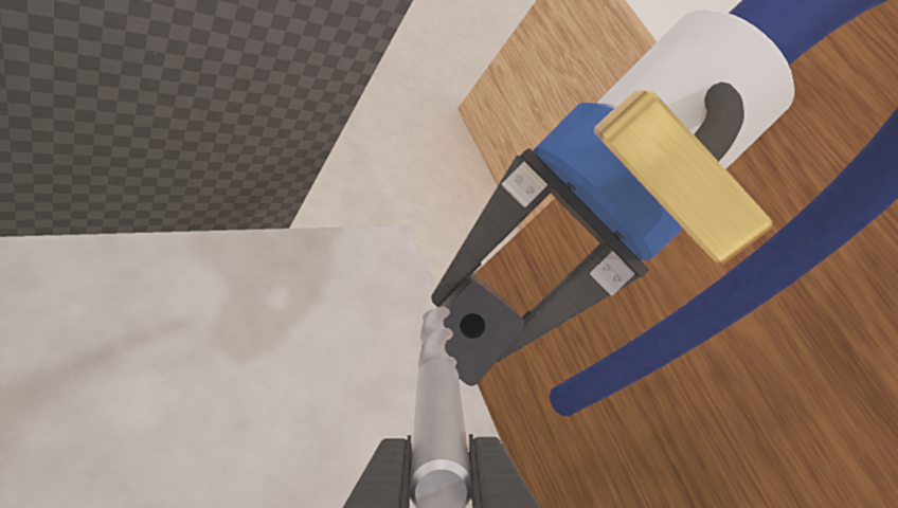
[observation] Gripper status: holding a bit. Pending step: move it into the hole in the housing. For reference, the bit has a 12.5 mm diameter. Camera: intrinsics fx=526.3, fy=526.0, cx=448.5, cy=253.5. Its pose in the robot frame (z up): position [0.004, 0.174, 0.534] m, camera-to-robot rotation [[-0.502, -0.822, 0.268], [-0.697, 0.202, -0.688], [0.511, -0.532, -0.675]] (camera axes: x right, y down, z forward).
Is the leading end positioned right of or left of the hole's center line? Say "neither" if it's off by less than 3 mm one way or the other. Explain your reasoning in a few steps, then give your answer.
Leading end at (436, 314), hole at (472, 326)
Gap along the axis ≈ 29.4 mm
Pushed straight in, it lands at (436, 302)
Its miss has a component of 36.3 px left
Scale that way ≈ 2.01 px/mm
Offset = 36.3 / 2.01 = 18.1 mm
So: left
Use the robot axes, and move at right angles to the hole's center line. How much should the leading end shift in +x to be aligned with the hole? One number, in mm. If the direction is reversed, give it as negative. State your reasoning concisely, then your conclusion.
Move right ≈ 18.0 mm, along [-0.50, -0.71, 0.50]
Move down in the image ≈ 11.9 mm, along [-0.80, 0.14, -0.59]
x: 18.0 × -0.5 + 11.9 × -0.8 = -18.5 mm
So: -18.5
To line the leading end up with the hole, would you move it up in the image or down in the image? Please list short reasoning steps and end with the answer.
Leading end at (436, 314), hole at (472, 326)
Gap along the axis ≈ 29.4 mm
Pushed straight in, it lands at (436, 302)
Its miss has a component of 23.6 px up in the image
Scale that way ≈ 1.99 px/mm
Offset = 23.6 / 1.99 = 11.9 mm
So: down
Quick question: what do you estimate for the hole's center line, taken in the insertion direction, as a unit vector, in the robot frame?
[0.35, -0.69, -0.63]
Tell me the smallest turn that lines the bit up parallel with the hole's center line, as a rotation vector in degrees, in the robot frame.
[1, 3, -2]
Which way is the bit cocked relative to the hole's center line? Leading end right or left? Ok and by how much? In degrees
1 degree left
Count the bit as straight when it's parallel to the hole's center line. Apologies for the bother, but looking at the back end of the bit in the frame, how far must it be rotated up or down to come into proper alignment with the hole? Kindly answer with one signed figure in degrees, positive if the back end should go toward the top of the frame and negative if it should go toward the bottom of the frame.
+3°
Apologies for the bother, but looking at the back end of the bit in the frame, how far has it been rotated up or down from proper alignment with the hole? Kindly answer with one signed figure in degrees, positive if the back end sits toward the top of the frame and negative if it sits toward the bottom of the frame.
-3°
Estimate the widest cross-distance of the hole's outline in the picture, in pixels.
26
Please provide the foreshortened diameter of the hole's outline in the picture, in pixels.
25
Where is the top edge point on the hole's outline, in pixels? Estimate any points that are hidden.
(472, 313)
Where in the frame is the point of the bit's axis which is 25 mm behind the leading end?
(436, 331)
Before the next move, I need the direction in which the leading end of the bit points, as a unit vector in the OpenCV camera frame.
[-0.03, -0.15, 0.99]
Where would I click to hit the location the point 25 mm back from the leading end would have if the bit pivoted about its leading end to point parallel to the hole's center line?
(435, 327)
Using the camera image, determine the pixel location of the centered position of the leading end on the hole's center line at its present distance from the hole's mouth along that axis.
(476, 341)
